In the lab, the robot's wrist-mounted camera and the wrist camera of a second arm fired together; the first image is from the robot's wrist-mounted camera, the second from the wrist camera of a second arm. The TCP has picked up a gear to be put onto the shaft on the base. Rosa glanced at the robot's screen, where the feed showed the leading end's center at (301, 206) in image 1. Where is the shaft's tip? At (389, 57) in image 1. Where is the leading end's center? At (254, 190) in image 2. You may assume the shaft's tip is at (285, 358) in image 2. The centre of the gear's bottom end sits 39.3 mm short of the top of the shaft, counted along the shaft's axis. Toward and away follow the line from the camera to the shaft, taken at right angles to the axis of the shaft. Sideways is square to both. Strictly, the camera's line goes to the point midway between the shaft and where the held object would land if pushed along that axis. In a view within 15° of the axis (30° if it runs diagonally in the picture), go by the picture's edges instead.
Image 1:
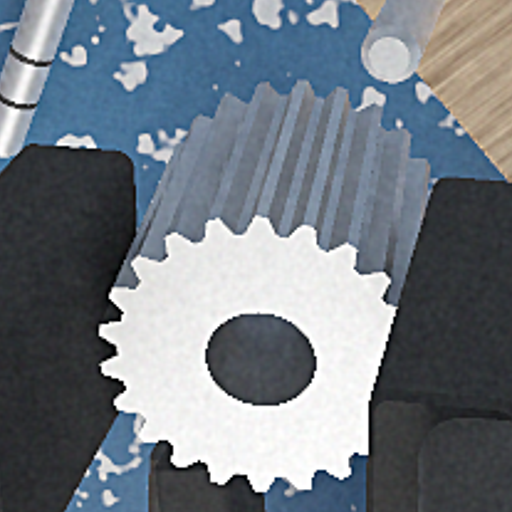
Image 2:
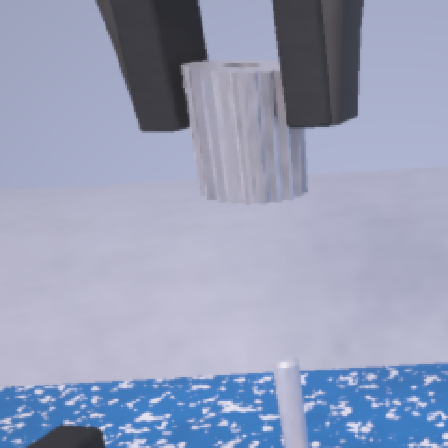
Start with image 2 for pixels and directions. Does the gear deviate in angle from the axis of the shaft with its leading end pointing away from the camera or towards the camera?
Away

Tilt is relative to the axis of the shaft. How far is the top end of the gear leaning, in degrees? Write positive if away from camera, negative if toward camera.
-6°

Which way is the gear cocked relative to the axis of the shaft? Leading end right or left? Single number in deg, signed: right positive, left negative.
-2

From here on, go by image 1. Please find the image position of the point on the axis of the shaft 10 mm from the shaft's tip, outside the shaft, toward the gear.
(374, 87)

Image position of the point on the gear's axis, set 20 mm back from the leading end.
(267, 334)

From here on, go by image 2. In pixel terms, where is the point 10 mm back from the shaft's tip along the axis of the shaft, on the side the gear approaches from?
(279, 319)

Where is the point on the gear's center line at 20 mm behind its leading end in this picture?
(244, 85)

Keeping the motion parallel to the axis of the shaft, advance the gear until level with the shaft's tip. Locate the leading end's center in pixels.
(278, 359)

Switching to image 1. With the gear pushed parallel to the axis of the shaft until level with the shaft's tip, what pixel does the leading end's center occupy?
(374, 60)
